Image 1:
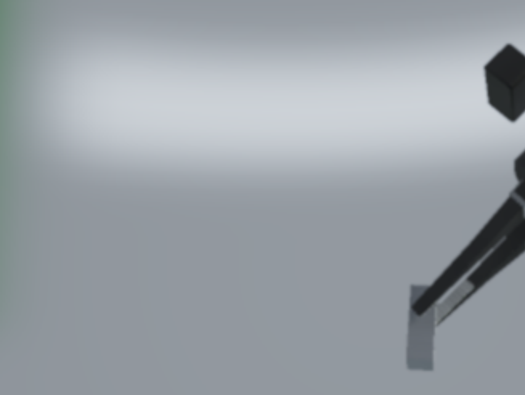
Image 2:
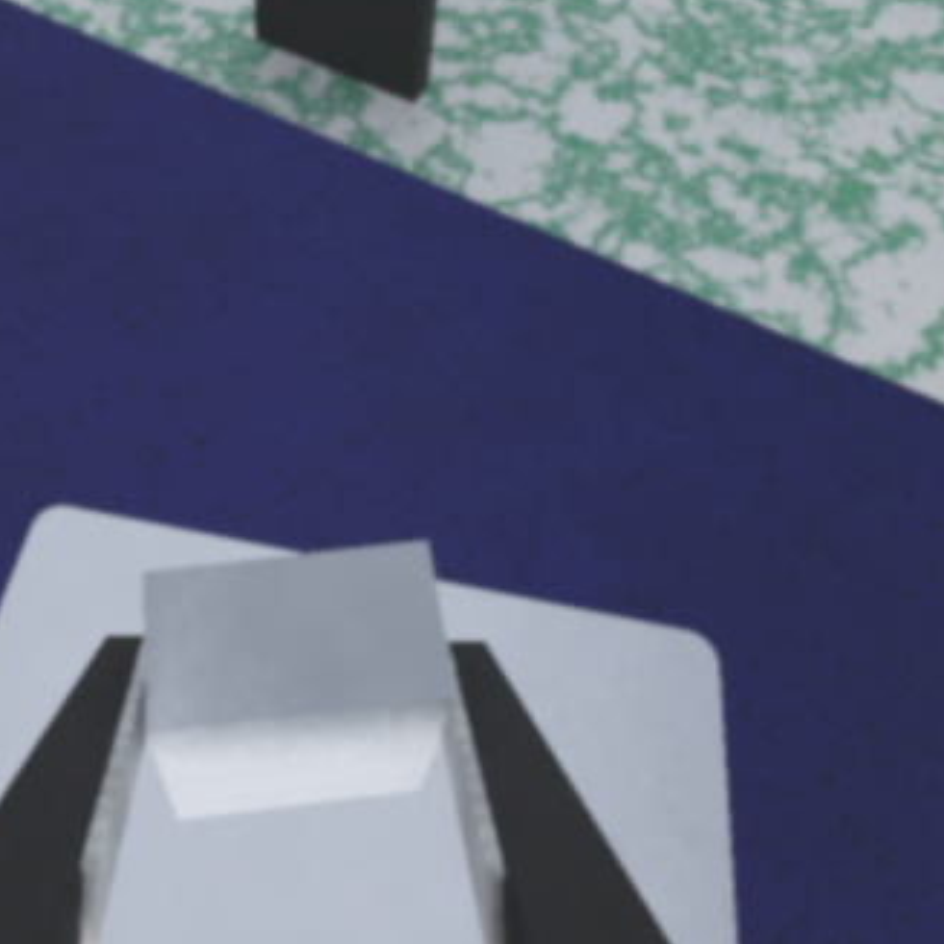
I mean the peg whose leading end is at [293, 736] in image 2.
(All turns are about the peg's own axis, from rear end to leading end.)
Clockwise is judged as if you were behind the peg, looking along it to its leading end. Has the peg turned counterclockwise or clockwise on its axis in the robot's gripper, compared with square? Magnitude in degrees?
counterclockwise, 7°
